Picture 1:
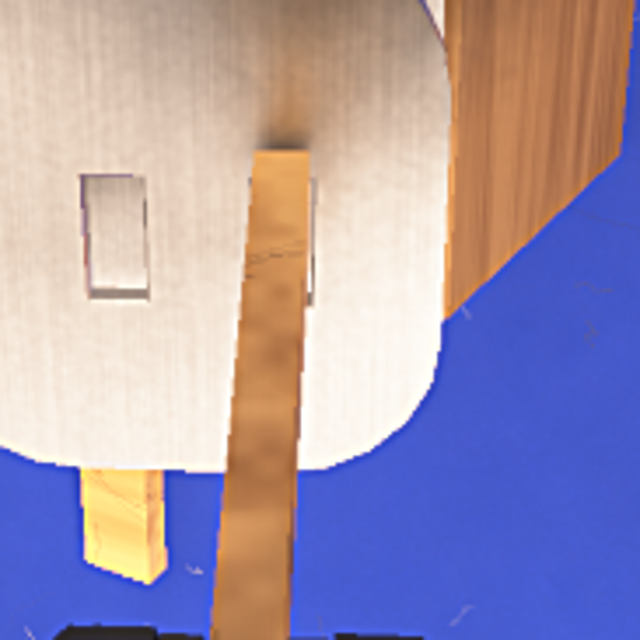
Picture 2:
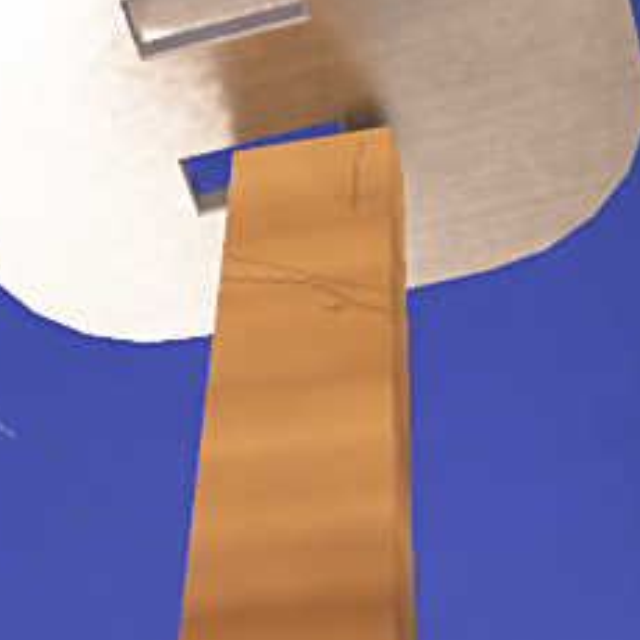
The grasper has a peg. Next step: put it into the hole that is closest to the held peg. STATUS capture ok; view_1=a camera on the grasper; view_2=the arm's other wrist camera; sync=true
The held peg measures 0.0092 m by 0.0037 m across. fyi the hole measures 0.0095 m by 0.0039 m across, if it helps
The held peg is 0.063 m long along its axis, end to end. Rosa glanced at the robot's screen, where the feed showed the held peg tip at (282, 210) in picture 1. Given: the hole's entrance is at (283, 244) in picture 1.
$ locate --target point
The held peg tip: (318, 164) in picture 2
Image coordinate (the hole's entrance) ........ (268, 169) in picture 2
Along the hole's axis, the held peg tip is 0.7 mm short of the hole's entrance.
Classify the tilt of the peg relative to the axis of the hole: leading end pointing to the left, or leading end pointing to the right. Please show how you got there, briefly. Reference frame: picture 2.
Leading end at (318, 164)
30 mm back along its center line: (299, 600)
If it were straight, that would be at (375, 584)
The difference has a component of 78.2 px to the left
At about 23.41 px/mm, that's 78.2 / 23.41 = 3.3 mm
Its tail end leans asin(3.3 / 30) = 6° that way, so its leading end points to the right
So: right
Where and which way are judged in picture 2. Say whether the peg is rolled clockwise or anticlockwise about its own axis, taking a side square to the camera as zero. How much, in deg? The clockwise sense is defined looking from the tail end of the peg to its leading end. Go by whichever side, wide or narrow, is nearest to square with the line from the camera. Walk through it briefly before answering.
Across its leading end, its midline runs from (241, 176) to (396, 151)
Square to the camera, that would run from (239, 159) to (398, 169)
So it's rolled about 16° anticlockwise
So: anticlockwise, 16 degrees
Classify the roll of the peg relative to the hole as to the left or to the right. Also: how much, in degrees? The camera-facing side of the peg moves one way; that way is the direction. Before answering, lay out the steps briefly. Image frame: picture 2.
Across its leading end, its midline runs from (241, 176) to (396, 151)
Matched to the hole, that would run from (242, 177) to (396, 150)
So it's rolled about 1° to the right
So: right, 1 degree
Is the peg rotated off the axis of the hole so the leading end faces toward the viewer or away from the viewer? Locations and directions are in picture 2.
toward
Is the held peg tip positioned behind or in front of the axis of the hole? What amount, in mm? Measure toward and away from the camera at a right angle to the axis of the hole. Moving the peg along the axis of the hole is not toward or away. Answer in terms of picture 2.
in front, 0.5 mm
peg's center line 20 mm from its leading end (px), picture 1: (269, 394)
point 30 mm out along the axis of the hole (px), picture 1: (257, 491)
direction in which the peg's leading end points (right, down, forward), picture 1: [0.02, -0.66, 0.75]
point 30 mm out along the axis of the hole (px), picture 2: (308, 584)
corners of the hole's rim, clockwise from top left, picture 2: (182, 161), (338, 123), (355, 176), (201, 213)
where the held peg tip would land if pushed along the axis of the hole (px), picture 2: (317, 157)
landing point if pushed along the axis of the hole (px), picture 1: (282, 205)
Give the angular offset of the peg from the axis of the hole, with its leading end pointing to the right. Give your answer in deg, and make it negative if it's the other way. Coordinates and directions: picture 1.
-1
